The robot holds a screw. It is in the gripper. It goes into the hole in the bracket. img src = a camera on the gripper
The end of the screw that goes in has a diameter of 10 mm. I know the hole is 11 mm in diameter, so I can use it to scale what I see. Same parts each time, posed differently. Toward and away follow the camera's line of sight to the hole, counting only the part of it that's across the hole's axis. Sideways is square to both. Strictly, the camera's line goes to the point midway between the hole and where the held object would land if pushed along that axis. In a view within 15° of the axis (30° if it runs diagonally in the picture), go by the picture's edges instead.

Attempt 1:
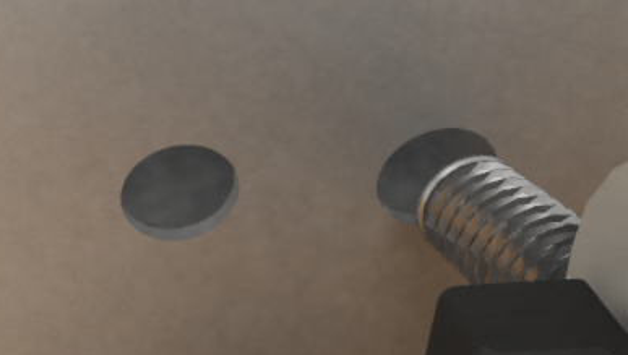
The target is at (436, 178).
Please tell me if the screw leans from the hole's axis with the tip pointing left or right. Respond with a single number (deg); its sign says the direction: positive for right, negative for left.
-10

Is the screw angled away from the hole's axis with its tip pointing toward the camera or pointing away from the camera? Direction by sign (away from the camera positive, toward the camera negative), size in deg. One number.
2

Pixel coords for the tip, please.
(466, 202)

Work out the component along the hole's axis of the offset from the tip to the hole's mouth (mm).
3 mm

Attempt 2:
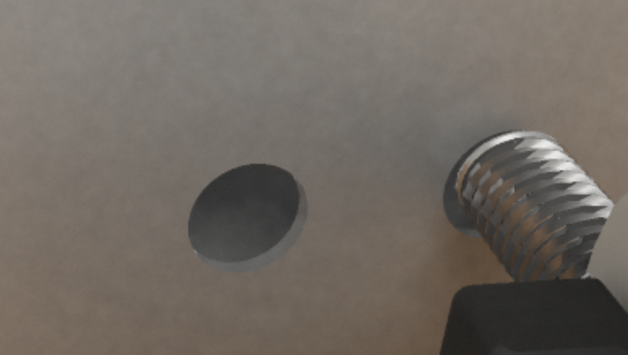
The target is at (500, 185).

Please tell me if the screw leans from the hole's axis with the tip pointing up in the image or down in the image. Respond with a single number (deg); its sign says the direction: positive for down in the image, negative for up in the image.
-10

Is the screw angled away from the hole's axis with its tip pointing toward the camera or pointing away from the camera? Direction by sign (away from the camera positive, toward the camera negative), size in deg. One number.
0

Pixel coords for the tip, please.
(509, 174)

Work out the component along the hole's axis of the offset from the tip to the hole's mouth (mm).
1 mm

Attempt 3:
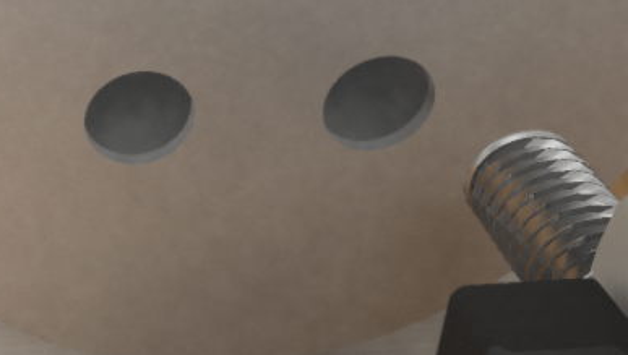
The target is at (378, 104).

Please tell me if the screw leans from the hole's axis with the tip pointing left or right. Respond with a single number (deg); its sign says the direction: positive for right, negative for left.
1

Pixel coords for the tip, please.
(519, 174)

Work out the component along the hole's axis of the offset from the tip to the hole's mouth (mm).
13 mm

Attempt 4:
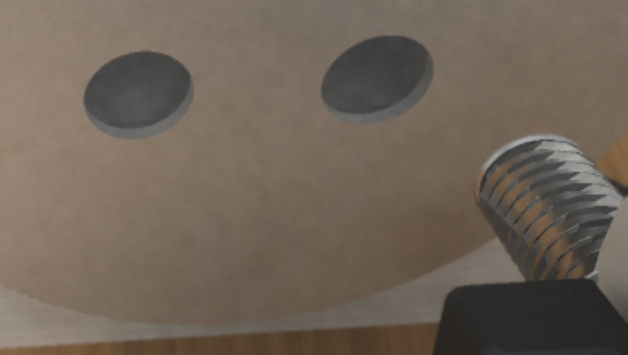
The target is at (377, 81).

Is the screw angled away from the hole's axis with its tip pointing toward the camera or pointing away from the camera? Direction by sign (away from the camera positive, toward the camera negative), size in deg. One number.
8

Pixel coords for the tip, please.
(529, 177)

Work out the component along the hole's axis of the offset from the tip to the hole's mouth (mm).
15 mm

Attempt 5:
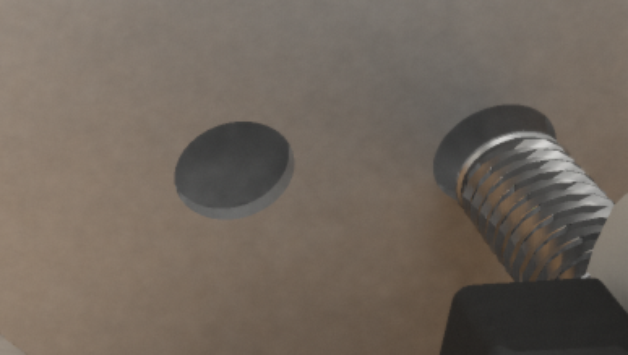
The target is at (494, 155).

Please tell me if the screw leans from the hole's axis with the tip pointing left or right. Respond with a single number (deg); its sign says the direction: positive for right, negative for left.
0

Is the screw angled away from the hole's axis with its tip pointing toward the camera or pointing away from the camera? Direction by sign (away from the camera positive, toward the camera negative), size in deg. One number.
0

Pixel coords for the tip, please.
(509, 174)

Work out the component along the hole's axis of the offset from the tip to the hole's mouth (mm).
3 mm

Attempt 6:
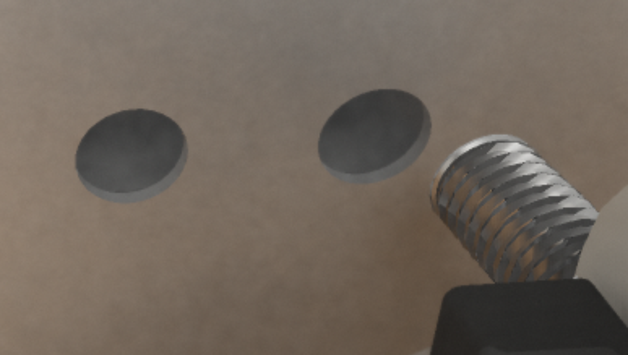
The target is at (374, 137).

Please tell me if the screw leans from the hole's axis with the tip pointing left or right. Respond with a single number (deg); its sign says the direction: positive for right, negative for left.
-3

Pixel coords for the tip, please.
(481, 178)

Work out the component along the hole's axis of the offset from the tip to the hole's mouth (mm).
10 mm

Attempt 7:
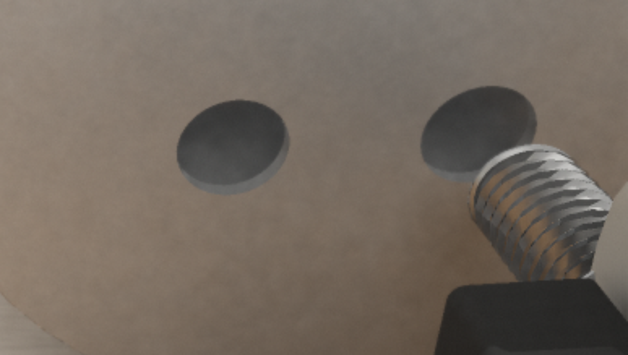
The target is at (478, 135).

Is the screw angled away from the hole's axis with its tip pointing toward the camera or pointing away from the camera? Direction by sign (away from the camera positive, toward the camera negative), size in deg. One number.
4

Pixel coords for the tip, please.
(522, 190)

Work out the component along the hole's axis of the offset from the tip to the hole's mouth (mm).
9 mm

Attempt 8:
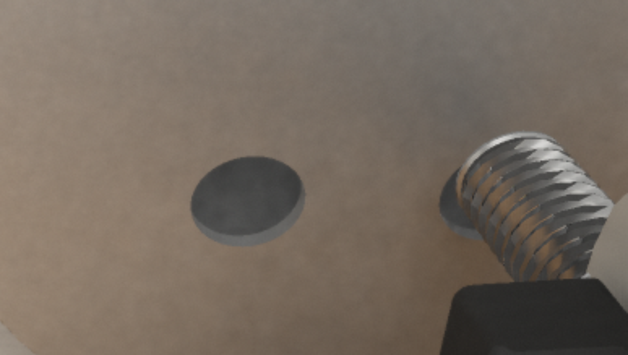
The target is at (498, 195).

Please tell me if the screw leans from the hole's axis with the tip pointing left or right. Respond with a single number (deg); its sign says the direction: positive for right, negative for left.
-3

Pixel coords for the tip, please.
(509, 174)

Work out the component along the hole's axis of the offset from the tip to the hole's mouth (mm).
5 mm
